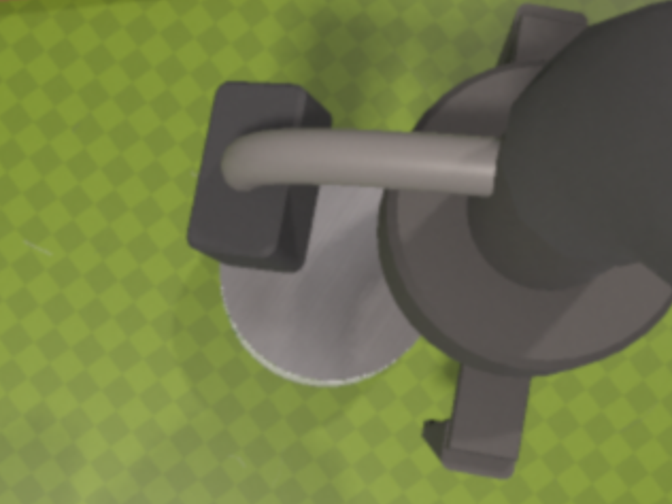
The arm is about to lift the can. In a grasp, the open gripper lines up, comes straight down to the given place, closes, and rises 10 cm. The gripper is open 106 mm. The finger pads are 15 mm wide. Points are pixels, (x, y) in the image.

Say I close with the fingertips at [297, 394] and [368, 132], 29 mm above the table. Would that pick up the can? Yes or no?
Yes
